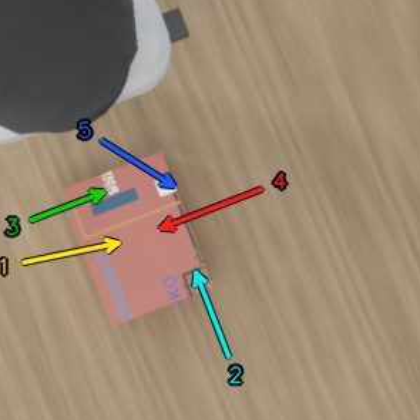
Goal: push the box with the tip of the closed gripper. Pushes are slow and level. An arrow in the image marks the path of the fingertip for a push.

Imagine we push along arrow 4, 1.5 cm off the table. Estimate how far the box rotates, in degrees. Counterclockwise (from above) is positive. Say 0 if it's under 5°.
0
